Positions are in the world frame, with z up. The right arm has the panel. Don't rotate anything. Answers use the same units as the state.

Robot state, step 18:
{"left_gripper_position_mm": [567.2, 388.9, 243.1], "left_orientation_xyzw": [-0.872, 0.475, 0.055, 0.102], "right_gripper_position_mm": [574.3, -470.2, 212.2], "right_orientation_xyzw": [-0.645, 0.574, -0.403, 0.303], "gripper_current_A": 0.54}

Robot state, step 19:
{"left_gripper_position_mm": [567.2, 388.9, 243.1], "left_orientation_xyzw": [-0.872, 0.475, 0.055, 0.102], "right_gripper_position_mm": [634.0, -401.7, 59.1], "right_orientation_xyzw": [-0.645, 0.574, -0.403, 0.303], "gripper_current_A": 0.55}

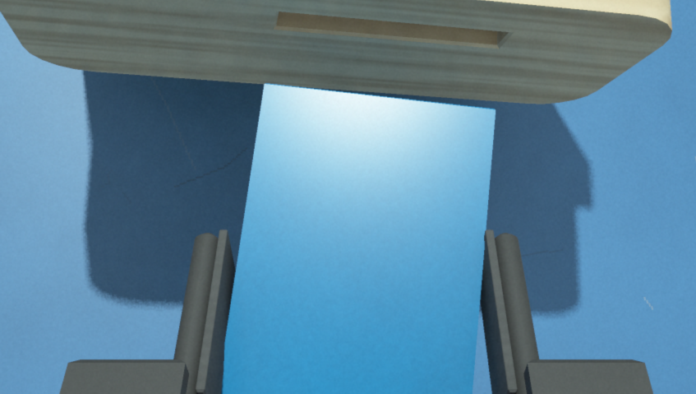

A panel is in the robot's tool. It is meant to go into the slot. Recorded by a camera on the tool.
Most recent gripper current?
0.55 A
